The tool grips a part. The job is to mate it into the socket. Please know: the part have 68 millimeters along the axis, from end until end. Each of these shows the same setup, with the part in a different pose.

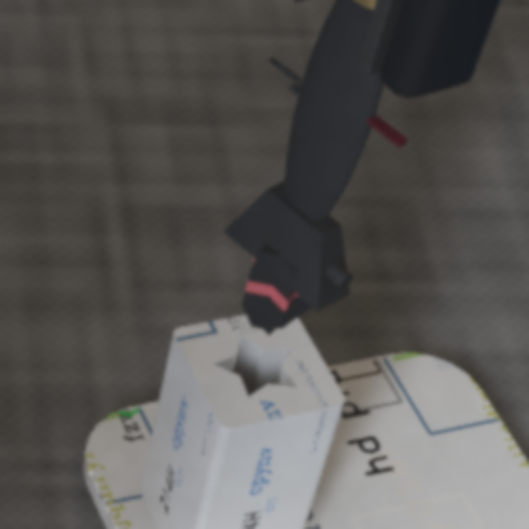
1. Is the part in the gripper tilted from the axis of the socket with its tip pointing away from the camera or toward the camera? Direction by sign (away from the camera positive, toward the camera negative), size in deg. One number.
-2
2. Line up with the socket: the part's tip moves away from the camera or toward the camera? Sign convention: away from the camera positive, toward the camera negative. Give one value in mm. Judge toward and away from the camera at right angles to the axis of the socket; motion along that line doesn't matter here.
2.6
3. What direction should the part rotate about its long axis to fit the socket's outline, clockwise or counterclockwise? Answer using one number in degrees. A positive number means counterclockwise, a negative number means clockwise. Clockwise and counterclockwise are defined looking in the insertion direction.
-21
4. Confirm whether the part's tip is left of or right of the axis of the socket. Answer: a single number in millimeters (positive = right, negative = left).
-0.4
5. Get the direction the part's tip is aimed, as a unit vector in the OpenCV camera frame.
[-0.09, 0.68, 0.73]

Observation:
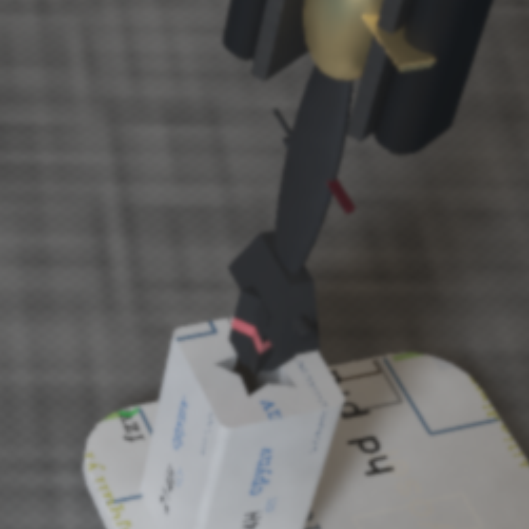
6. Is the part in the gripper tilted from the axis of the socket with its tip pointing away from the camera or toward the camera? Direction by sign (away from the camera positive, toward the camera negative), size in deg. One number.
0
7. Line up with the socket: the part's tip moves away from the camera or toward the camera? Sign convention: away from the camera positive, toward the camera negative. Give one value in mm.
-0.1
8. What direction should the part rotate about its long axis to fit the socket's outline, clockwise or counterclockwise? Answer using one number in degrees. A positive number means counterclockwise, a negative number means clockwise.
0
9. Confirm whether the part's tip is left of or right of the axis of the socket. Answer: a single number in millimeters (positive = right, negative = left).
-0.1
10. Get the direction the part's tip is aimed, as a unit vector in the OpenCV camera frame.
[-0.05, 0.66, 0.75]

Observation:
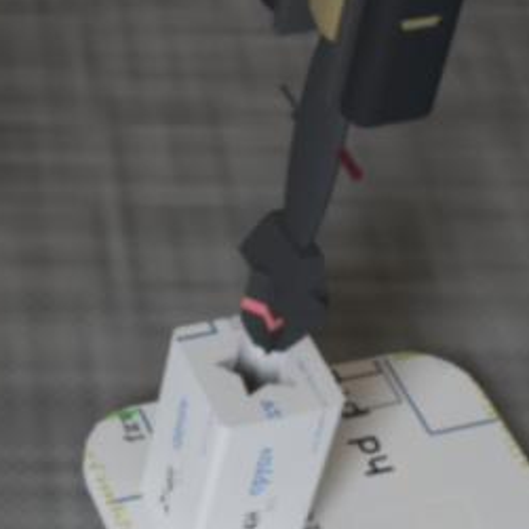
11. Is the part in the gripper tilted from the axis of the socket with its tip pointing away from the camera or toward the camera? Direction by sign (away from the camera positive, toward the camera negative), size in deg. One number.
-2
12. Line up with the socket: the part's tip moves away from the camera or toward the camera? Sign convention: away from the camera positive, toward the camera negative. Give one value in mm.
-3.5
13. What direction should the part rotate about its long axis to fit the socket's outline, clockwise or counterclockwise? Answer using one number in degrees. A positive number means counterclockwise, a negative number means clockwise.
0
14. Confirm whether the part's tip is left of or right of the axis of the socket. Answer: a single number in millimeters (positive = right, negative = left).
0.7
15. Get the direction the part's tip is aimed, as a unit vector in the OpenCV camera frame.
[-0.03, 0.69, 0.72]

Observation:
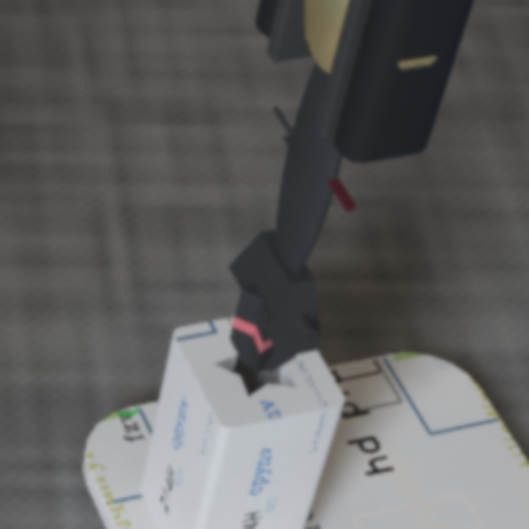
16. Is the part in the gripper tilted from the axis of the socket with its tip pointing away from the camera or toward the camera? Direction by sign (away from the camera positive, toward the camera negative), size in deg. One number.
0
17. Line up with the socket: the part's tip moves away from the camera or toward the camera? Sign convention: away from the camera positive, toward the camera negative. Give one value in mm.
0.0
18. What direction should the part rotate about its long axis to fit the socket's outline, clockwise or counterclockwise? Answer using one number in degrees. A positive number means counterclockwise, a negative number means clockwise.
0
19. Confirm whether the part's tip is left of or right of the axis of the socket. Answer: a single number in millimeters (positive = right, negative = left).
0.0
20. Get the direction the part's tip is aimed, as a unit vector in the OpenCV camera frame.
[-0.04, 0.66, 0.75]

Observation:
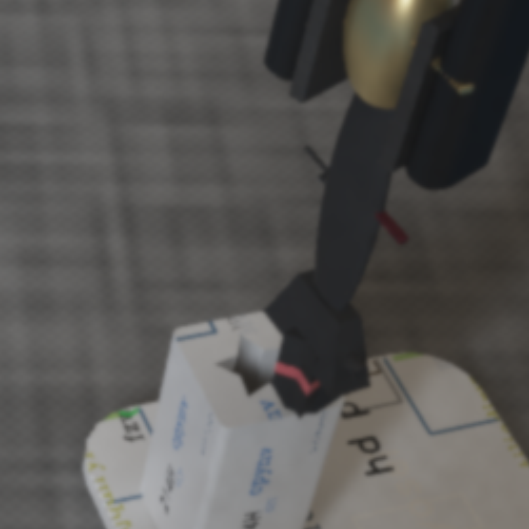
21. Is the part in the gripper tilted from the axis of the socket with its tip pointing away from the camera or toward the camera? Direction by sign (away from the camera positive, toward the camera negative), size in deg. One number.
-2
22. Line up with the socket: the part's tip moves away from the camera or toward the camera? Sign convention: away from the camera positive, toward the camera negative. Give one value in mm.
5.7
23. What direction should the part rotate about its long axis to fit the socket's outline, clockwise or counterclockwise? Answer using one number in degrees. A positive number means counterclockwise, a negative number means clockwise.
-6
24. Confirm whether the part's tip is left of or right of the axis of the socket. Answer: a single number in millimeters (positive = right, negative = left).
6.8
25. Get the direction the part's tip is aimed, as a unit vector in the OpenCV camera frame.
[-0.03, 0.69, 0.72]

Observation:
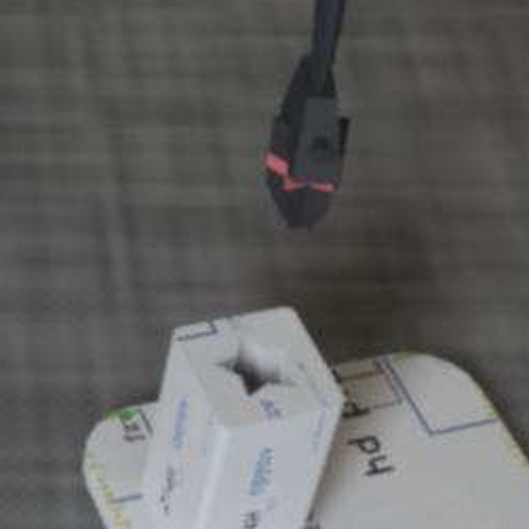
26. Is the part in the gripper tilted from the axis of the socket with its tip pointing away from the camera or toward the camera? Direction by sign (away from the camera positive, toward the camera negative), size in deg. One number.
-8
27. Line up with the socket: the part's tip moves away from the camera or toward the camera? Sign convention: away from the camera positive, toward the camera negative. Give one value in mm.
1.8
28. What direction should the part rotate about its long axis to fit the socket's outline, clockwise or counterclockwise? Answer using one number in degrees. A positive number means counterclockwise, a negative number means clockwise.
21
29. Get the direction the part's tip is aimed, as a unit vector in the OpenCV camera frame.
[0.01, 0.77, 0.64]

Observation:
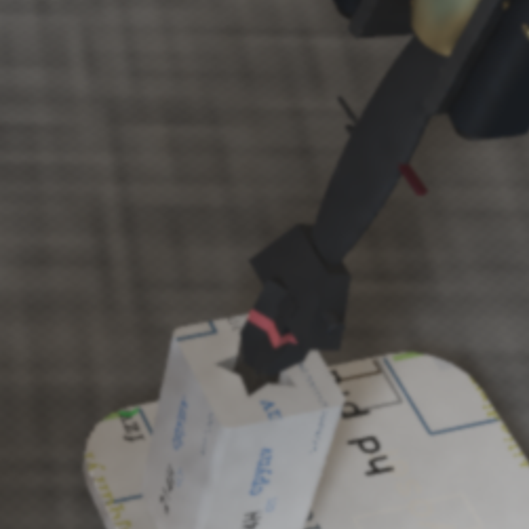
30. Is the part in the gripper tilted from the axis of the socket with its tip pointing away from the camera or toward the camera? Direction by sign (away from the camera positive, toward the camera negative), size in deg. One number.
-10
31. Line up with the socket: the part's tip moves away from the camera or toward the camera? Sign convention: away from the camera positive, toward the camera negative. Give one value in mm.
4.5
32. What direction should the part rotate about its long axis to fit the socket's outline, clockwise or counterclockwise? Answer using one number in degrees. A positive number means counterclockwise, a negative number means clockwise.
1
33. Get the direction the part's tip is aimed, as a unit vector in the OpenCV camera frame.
[-0.27, 0.71, 0.65]

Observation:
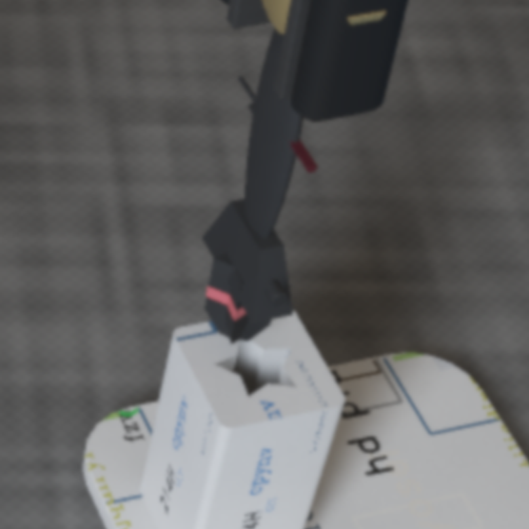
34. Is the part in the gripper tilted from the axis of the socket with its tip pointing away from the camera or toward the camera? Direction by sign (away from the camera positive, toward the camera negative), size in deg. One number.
-1
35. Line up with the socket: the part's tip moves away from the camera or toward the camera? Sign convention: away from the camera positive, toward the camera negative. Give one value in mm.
-4.5
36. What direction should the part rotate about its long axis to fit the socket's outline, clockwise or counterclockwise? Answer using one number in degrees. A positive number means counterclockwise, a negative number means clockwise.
0
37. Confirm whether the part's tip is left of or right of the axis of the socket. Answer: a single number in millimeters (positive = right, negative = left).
-4.0
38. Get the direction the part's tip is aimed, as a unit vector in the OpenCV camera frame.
[-0.01, 0.68, 0.73]
